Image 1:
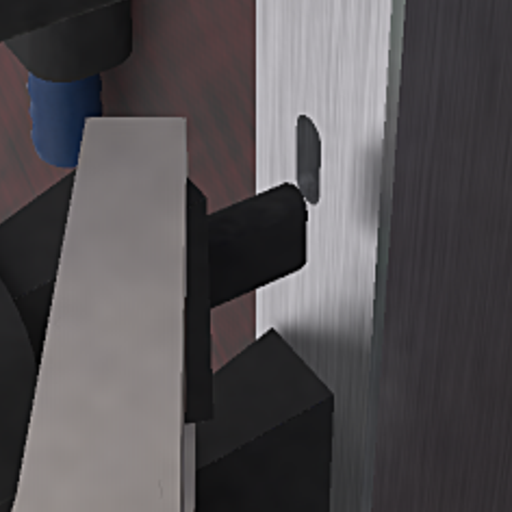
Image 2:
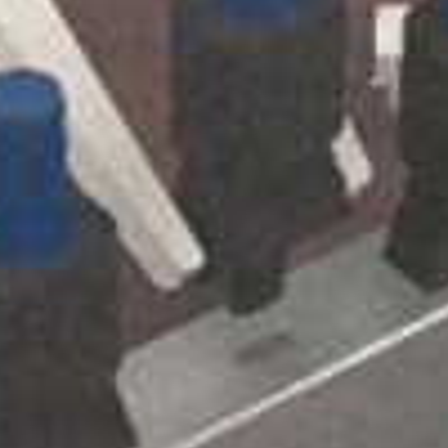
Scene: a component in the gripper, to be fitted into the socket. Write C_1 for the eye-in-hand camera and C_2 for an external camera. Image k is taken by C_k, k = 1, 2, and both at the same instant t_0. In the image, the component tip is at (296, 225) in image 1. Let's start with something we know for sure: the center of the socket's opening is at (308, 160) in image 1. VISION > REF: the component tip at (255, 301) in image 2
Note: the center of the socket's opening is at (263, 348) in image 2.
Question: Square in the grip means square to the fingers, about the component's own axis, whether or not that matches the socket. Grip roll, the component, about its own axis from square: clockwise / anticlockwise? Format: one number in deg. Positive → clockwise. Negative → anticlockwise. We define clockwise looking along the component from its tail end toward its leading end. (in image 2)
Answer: 0
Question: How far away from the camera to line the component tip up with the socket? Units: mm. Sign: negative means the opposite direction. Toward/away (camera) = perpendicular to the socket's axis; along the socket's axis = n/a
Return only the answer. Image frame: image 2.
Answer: -4.6
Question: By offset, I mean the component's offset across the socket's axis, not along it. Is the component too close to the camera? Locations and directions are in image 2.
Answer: No.
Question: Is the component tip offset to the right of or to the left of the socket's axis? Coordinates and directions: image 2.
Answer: Left
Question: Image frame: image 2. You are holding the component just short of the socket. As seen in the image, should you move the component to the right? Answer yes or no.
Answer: Yes
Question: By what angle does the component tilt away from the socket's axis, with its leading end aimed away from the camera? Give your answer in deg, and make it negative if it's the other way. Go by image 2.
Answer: 0
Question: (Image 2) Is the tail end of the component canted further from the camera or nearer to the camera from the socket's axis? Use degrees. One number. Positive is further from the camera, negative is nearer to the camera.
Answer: 0
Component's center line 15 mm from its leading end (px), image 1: (134, 294)
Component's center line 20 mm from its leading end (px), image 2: (257, 176)
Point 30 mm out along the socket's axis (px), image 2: (264, 160)
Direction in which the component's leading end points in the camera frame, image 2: [0.00, 0.68, 0.73]
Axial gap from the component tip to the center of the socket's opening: 4.0 mm
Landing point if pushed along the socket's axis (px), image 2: (255, 325)
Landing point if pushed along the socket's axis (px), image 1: (336, 208)
